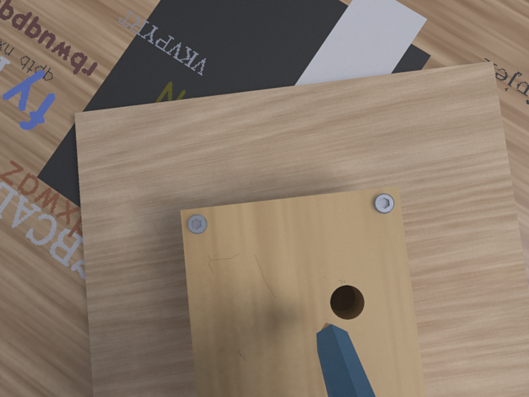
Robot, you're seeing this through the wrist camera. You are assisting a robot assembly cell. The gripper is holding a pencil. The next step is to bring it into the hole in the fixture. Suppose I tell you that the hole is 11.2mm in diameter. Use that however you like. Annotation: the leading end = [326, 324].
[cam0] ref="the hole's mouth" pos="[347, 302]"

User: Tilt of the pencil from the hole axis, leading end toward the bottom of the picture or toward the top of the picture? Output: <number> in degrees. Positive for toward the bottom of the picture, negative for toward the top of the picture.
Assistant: -11
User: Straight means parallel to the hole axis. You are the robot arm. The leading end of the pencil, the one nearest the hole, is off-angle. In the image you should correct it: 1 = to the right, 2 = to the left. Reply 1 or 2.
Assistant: 1
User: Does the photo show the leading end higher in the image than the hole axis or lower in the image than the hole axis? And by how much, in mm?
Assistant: Lower, 5.7 mm
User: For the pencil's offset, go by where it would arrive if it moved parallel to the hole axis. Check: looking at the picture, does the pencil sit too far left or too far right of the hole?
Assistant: Too far left
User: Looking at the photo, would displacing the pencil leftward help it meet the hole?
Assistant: No
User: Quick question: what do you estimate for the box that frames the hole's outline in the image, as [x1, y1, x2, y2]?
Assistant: [330, 285, 364, 319]
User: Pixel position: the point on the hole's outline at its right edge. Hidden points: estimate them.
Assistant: [364, 302]
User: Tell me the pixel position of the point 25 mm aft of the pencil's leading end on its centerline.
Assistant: [335, 350]
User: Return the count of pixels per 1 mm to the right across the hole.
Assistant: 3.1
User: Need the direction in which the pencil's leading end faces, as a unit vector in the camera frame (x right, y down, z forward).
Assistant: [0.01, -0.07, 1.00]
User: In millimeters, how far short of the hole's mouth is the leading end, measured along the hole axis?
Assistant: Hard to tell from nearly end-on: probably 2 to 24 mm. A side view would help.
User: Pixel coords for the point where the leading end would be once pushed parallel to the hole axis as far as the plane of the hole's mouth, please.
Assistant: [325, 319]
